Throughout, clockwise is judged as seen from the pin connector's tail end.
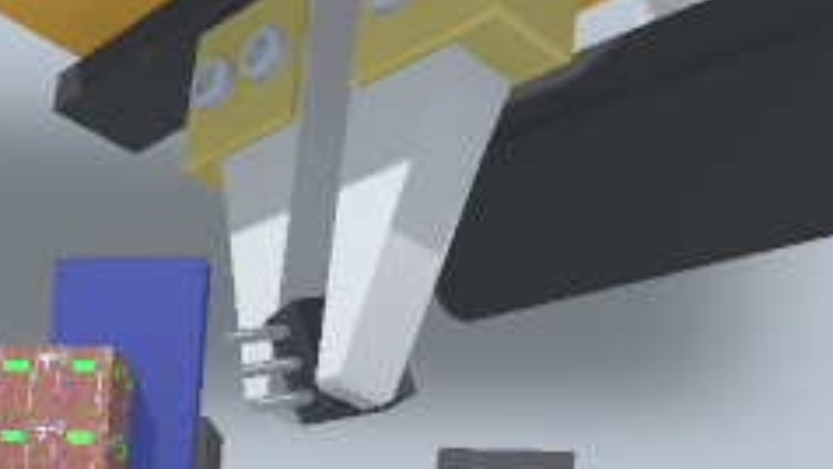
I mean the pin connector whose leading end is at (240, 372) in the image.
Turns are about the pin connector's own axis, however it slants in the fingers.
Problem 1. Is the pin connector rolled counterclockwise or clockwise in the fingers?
clockwise
